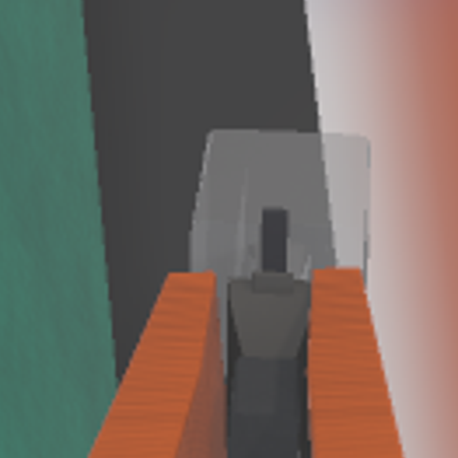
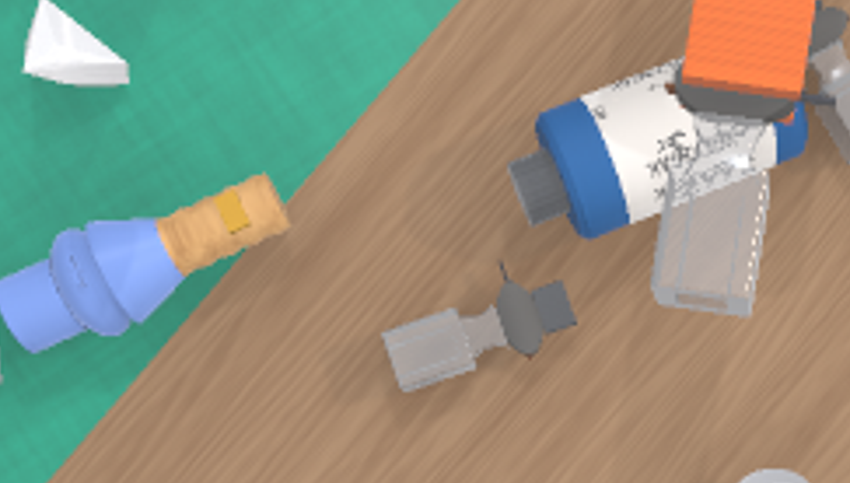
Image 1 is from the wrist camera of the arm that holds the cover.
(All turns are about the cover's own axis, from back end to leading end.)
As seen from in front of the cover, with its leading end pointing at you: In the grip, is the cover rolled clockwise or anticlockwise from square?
anticlockwise
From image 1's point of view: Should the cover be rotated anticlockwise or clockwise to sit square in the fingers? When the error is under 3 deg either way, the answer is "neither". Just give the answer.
anticlockwise
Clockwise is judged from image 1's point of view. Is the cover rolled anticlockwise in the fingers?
no
